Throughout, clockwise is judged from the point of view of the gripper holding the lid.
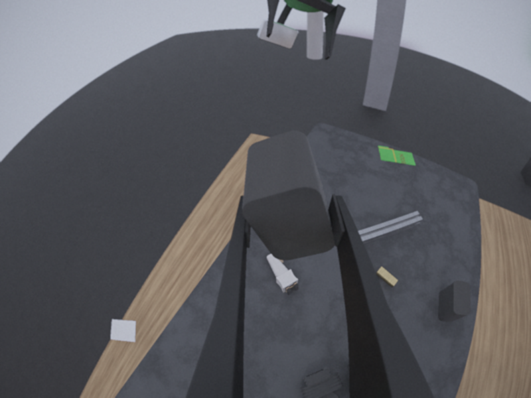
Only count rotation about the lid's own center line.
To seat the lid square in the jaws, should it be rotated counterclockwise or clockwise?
Clockwise
